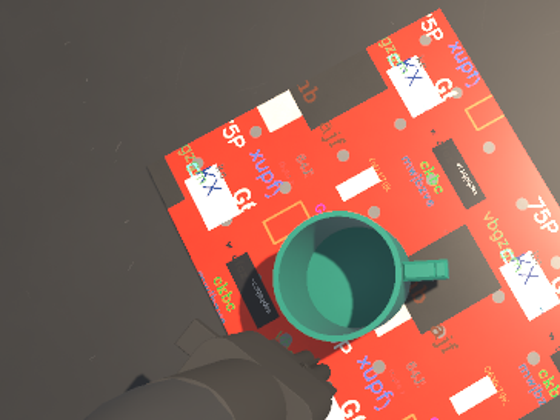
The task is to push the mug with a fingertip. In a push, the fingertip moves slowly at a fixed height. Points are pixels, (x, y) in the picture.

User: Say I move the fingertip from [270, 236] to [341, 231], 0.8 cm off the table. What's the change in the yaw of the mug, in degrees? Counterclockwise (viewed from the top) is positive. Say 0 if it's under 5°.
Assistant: -31
